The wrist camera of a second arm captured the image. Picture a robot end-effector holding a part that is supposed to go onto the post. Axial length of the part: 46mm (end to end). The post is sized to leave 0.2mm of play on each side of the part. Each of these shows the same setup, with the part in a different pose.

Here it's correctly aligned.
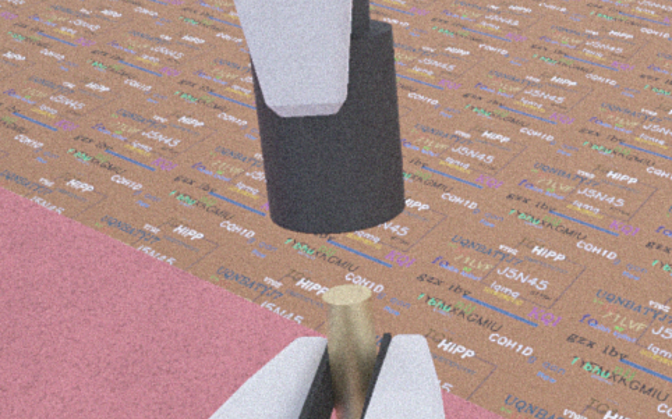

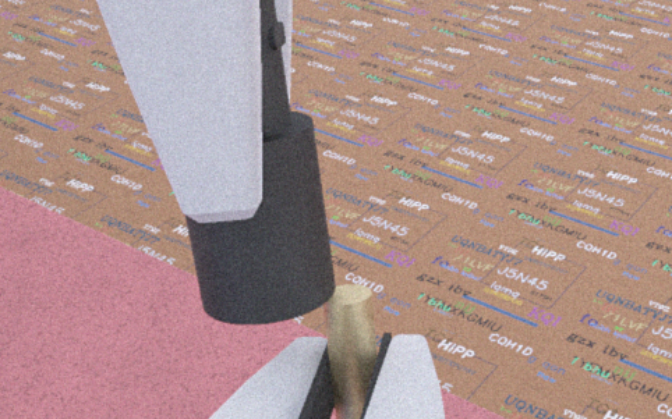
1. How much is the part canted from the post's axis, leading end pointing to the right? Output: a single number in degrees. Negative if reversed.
+2

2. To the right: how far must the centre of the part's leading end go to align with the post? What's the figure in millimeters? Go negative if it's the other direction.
+11

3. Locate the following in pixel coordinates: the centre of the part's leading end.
x=270, y=296

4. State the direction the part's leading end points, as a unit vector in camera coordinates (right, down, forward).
[0.07, 0.92, 0.37]

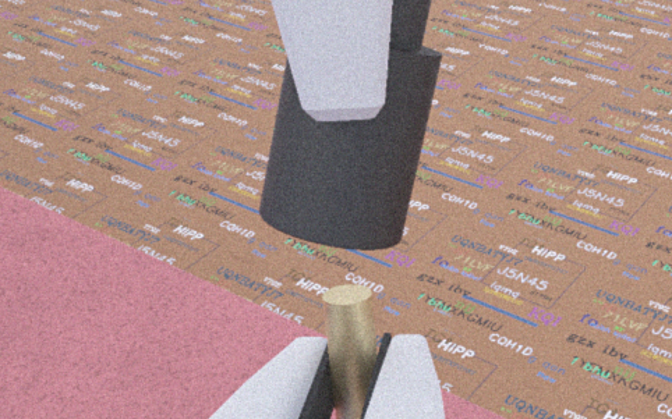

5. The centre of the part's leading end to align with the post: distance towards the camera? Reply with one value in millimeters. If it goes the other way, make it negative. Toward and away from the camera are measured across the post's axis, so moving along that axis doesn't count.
-9

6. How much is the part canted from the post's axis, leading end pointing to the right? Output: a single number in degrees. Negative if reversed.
-17

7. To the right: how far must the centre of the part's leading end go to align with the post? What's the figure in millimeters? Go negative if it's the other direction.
+1

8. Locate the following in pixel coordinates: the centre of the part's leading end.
x=330, y=226

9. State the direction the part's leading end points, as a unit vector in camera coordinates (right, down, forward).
[-0.23, 0.94, 0.25]

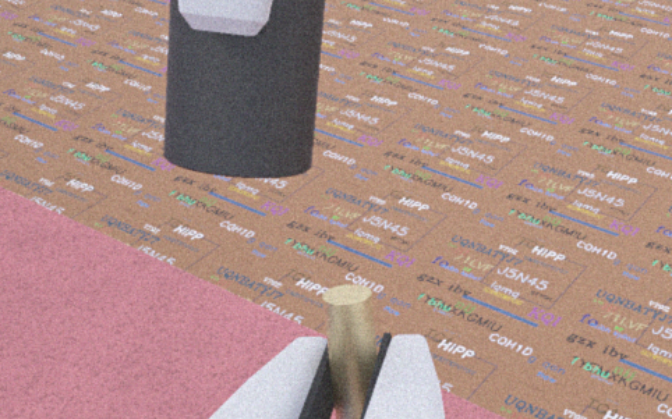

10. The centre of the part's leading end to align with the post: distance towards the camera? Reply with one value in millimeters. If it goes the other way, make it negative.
-3

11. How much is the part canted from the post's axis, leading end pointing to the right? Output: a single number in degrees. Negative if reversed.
-11

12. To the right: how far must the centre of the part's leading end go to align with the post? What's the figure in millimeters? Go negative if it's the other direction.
+12

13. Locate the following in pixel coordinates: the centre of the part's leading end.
x=238, y=161

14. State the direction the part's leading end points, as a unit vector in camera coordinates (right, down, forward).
[-0.13, 0.96, 0.27]

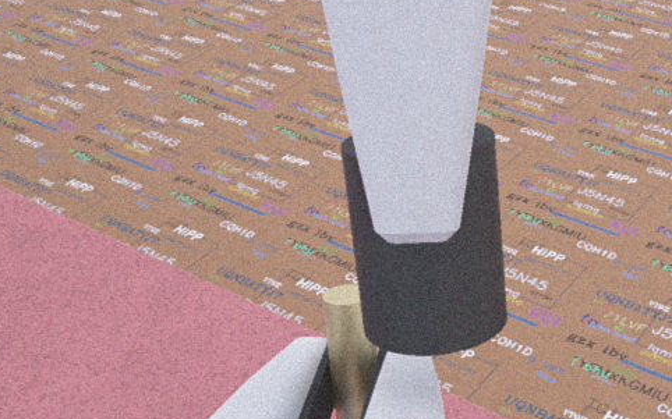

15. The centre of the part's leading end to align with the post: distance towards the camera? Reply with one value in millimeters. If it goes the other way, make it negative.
-15

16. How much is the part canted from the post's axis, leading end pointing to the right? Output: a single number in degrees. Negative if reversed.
+2

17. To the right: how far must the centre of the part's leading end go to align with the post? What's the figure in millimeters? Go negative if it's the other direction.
-12

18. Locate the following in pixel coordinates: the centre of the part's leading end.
x=436, y=323

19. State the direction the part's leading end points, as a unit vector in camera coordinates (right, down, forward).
[0.07, 0.93, 0.36]

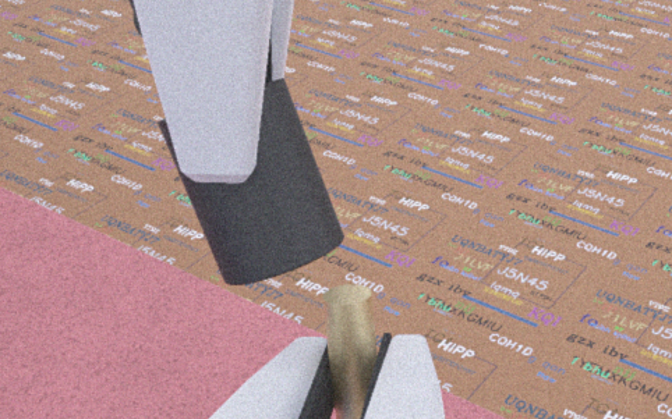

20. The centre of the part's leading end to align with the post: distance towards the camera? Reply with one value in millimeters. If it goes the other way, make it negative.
+8

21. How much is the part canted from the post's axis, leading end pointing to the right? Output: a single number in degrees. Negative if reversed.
+14

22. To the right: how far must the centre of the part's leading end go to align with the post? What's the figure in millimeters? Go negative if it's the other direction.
+8

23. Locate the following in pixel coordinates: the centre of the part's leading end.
x=285, y=259

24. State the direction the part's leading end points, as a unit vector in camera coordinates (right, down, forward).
[0.31, 0.92, 0.26]

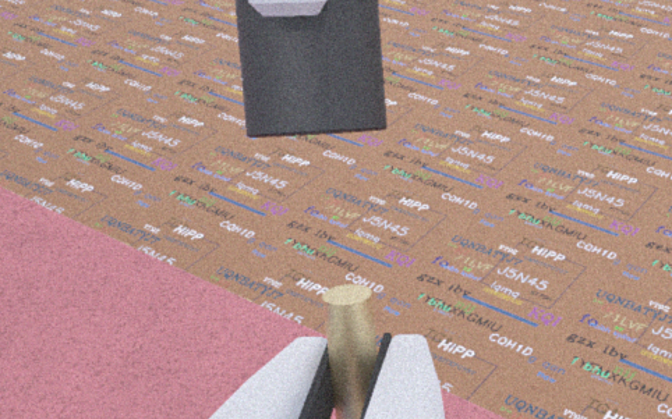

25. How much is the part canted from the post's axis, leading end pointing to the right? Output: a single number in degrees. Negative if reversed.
-1

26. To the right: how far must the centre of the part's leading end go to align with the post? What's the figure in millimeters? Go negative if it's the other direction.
+2

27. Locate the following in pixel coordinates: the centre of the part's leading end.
x=317, y=133

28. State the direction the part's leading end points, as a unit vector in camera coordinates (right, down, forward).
[0.06, 0.99, 0.10]
